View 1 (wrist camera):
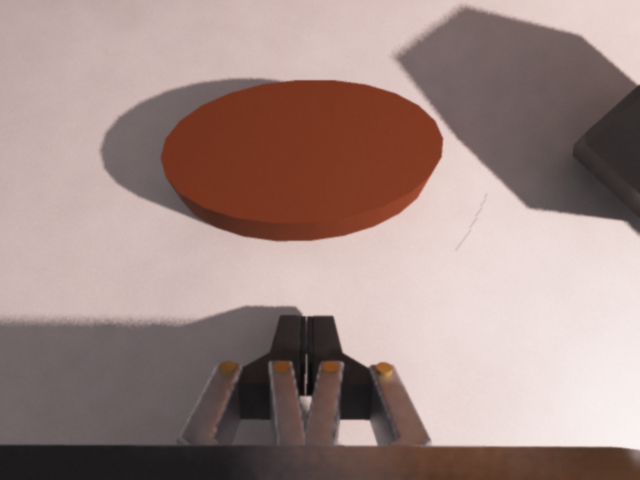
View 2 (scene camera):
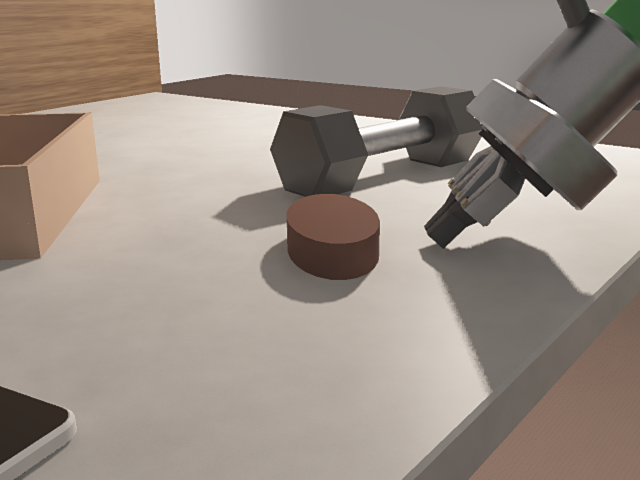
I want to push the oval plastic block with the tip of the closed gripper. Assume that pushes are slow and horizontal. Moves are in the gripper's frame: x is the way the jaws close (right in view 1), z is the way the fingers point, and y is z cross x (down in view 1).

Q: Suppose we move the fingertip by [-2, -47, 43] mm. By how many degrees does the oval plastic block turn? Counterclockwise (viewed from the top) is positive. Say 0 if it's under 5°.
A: 0
